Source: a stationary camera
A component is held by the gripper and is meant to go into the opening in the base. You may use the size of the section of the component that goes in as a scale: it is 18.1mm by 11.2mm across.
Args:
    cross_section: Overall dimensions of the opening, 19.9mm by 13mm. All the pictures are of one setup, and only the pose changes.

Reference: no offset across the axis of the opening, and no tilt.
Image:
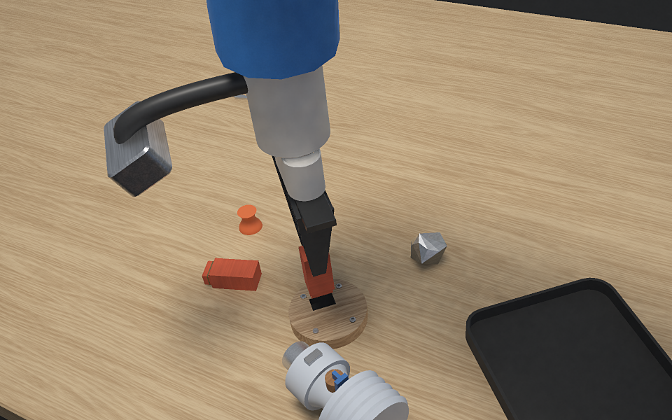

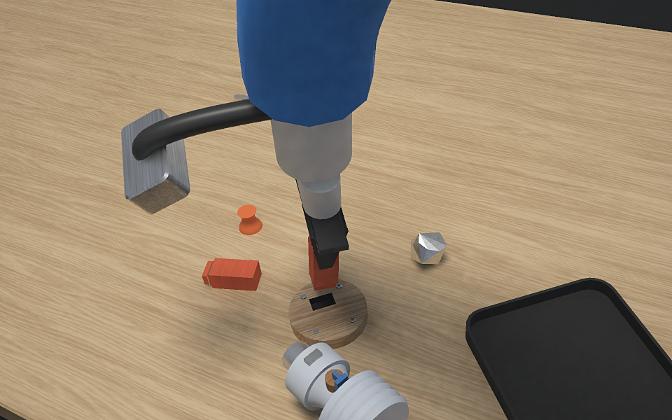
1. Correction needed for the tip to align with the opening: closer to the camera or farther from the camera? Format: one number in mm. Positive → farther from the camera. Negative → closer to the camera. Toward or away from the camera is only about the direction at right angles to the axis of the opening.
-7.0
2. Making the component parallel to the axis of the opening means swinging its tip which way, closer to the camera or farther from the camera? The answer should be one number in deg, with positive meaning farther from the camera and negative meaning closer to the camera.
2.9
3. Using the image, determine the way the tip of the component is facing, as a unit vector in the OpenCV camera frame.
[-0.01, 0.78, 0.63]

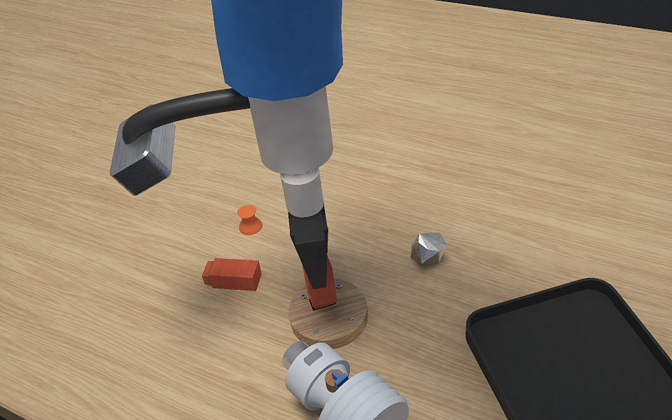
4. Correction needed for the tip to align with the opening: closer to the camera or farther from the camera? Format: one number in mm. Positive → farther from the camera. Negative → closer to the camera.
0.3
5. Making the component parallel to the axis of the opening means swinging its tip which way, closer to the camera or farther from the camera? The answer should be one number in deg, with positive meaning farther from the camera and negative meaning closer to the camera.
0.0
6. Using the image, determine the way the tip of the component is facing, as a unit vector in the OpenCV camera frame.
[0.09, 0.73, 0.68]

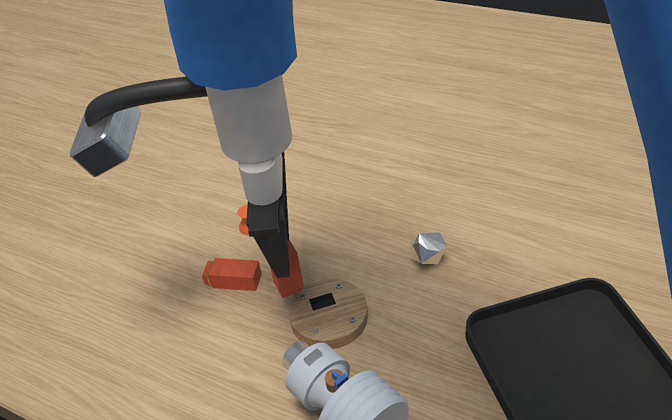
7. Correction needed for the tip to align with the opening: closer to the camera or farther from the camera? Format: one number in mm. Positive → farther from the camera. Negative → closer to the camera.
-16.4
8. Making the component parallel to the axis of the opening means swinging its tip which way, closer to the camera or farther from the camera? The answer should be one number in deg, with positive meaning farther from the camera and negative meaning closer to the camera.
1.2
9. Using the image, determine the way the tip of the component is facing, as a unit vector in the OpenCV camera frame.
[0.10, 0.75, 0.66]

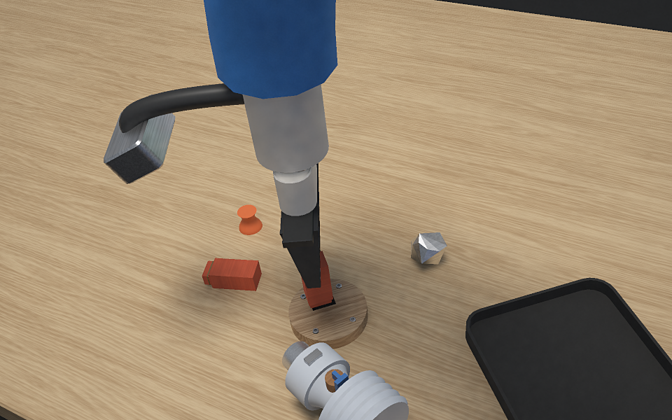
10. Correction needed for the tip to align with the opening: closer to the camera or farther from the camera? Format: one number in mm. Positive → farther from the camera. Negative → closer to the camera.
0.5
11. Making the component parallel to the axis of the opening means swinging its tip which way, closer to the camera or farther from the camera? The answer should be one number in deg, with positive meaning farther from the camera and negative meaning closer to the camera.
0.0
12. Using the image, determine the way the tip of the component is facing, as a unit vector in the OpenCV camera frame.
[0.09, 0.73, 0.68]

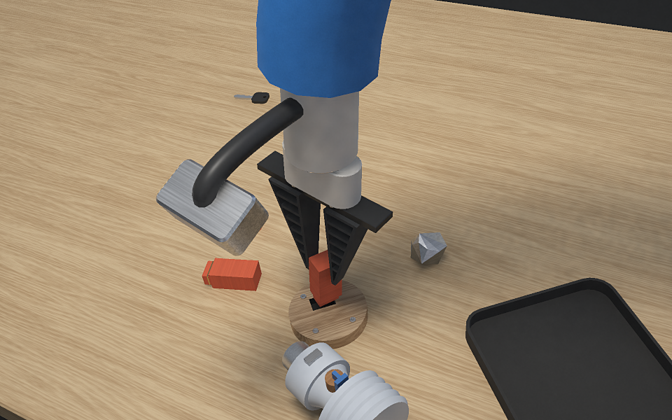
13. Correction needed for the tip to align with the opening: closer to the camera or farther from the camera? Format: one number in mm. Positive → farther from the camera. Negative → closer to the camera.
-2.0
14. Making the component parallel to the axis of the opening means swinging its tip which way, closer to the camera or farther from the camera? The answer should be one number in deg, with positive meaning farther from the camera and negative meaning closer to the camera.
-1.7
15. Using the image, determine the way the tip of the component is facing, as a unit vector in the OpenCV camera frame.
[0.01, 0.72, 0.69]

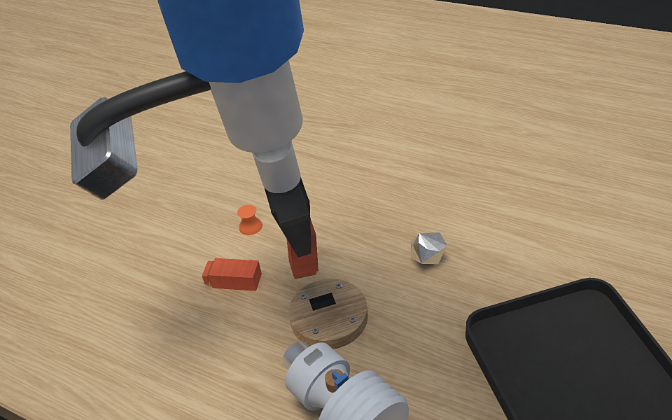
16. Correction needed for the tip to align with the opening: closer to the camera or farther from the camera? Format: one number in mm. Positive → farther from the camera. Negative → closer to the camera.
-8.8
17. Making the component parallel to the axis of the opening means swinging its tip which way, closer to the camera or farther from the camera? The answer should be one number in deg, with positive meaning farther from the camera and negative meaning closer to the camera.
0.8
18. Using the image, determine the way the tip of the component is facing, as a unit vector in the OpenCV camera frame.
[0.03, 0.75, 0.66]

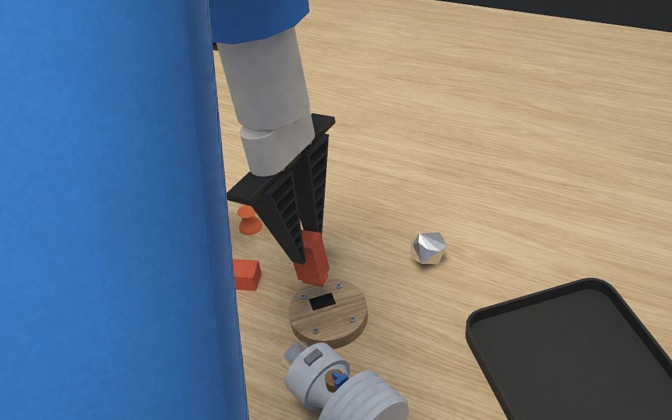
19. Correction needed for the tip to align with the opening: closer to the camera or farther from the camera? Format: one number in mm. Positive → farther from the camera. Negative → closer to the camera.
-2.2
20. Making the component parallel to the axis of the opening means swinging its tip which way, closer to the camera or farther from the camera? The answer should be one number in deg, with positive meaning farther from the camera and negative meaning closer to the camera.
1.4
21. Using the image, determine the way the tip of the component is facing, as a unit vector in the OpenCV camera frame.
[0.16, 0.73, 0.66]
